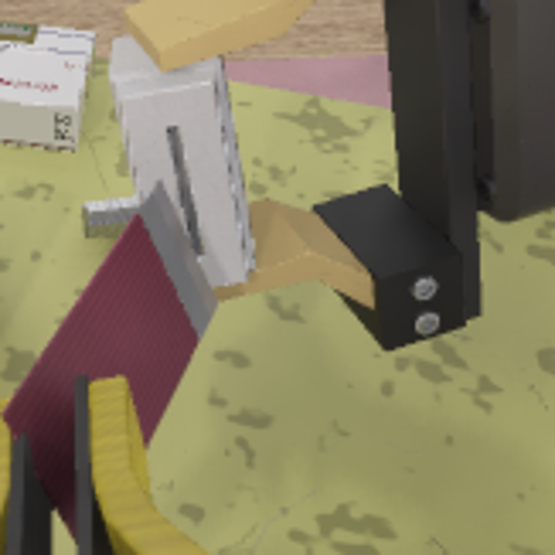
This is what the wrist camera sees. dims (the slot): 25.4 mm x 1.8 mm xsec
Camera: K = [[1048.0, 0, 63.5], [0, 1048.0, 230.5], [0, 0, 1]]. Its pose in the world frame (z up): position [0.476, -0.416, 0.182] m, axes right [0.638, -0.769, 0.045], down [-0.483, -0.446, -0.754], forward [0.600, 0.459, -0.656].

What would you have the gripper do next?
Tilt the held ribbon cable's rear end 18° to the right, pivoting on its tip. Turn it 13° clockwise, as seen from its rear end. Move the held ribbon cable 3.6 mm nearer to the camera. Then push it straight in.
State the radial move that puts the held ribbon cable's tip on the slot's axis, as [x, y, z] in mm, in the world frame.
[0.0, 0.9, 3.5]
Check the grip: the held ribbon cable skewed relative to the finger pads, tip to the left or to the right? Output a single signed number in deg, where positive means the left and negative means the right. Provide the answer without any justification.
-24
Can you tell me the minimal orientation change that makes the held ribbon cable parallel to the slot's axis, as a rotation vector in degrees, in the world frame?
[0, 5, 18]
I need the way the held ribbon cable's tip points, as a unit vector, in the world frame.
[0.96, 0.28, -0.08]
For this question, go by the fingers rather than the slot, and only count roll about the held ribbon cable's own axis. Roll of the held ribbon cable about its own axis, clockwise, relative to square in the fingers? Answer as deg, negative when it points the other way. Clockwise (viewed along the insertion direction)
-13
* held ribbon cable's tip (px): [188, 243]
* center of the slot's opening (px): [186, 195]
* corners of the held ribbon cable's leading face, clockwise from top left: [156, 181], [161, 180], [218, 303], [213, 303]
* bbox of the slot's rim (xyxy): [166, 127, 203, 258]
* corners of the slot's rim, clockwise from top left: [166, 128], [177, 127], [203, 257], [193, 258]
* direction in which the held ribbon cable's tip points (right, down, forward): [0.40, -0.53, 0.75]
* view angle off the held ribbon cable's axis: 38°
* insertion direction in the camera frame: [0.09, -0.52, 0.85]
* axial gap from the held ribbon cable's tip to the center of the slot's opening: 9.4 mm
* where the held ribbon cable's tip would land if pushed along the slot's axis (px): [187, 213]
